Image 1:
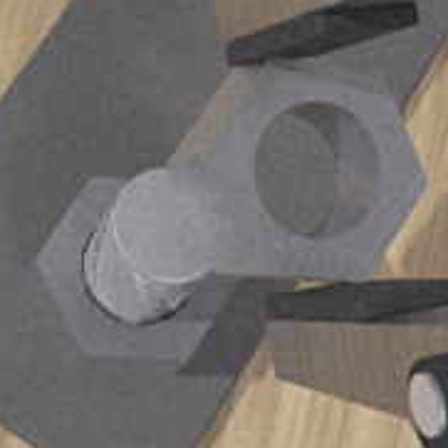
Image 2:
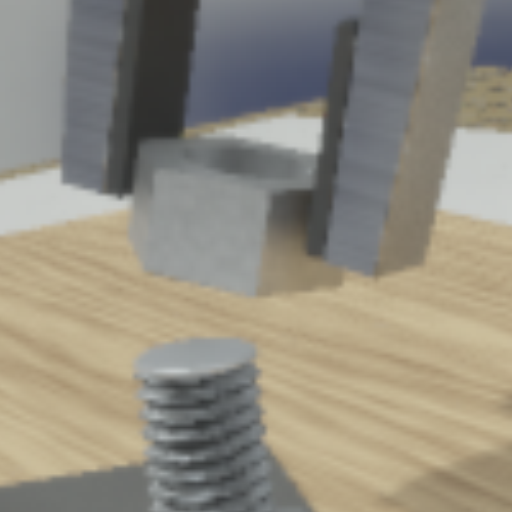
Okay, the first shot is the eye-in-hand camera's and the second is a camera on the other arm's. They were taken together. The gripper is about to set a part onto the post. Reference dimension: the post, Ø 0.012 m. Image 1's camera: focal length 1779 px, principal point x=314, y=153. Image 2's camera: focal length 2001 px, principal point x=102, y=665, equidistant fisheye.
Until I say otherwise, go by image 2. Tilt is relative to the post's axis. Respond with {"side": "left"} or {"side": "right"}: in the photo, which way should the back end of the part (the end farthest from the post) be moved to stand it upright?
{"side": "left"}
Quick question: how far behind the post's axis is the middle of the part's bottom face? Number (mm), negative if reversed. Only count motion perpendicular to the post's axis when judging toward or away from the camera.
8.3
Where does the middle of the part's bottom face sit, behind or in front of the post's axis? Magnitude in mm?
behind, 8.3 mm
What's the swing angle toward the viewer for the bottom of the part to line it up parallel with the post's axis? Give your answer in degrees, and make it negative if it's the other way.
4
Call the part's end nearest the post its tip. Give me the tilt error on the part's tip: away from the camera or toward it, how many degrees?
Away from the camera, 4°
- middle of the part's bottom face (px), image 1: x=277, y=177
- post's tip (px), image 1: x=172, y=223
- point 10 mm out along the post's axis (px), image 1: x=192, y=196
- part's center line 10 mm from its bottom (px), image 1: x=317, y=170
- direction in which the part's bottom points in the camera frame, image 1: [-0.38, 0.07, 0.92]
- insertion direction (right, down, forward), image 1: [-0.26, 0.28, 0.92]
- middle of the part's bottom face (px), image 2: x=233, y=263
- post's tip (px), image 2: x=194, y=352
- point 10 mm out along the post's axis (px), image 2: x=181, y=248
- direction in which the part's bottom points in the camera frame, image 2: [-0.11, 0.88, 0.46]
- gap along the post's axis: 6.2 mm
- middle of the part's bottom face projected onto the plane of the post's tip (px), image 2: x=240, y=325
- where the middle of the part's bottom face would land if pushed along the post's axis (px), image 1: x=262, y=194
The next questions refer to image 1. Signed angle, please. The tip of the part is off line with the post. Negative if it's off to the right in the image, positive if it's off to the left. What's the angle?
8°
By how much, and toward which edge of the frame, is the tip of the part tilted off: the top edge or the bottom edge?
12° toward the top edge
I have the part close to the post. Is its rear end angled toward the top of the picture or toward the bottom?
Bottom
